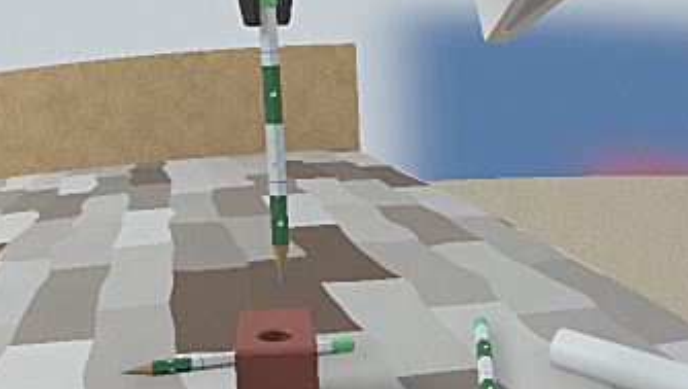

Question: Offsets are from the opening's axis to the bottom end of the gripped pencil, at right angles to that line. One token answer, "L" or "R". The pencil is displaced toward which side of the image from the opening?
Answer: R
